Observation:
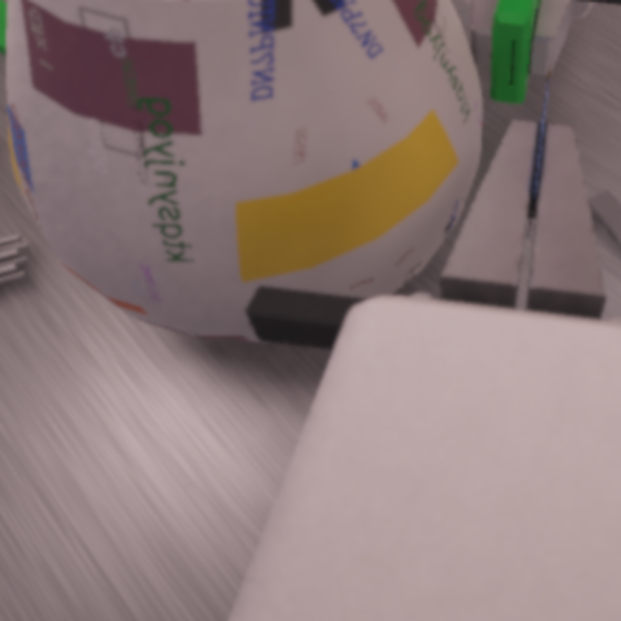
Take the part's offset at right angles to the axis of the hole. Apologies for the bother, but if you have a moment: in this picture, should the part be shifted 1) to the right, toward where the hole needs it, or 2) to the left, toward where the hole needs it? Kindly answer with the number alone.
2
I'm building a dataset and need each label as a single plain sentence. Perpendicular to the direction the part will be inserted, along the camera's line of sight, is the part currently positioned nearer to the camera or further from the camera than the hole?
It is positioned nearer to the camera.
